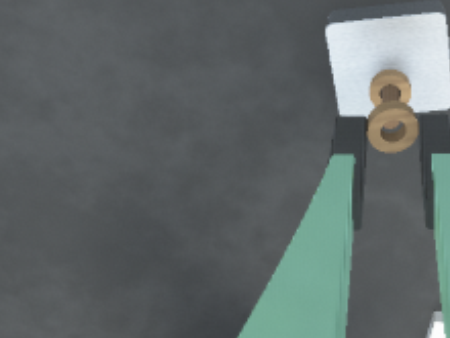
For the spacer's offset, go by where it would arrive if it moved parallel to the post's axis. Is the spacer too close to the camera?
Yes.

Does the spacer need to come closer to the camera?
No.

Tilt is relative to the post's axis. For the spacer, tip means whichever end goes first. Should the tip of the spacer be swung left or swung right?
It should be swung right.
